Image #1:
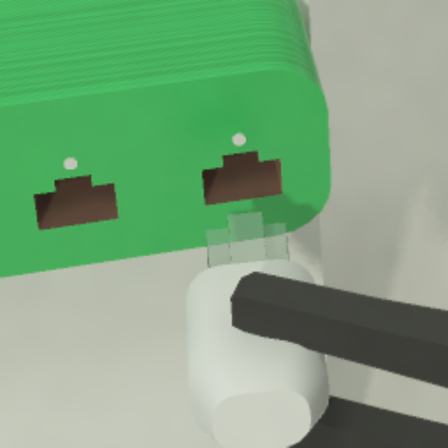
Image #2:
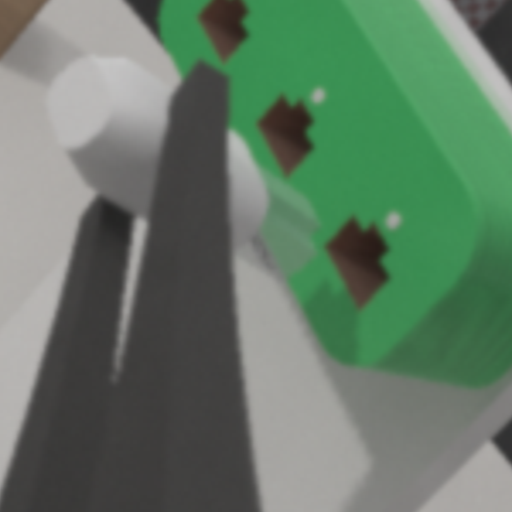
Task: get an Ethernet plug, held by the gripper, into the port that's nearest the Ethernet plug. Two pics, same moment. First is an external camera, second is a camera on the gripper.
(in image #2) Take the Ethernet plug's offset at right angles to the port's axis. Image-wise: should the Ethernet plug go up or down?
Down
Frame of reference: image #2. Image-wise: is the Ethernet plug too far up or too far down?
Too far up
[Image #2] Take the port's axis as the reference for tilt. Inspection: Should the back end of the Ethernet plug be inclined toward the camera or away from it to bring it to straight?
The back end should be inclined 3° away from the camera.
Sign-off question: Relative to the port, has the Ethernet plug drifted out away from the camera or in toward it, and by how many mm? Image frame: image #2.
Out away from the camera, 1.0 mm
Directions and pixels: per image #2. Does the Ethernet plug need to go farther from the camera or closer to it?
Closer to the camera, by 1.0 mm.
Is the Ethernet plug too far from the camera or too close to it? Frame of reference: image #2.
Too far from the camera, by 1.0 mm.
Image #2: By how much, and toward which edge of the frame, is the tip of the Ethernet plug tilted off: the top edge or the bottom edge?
12° toward the bottom edge
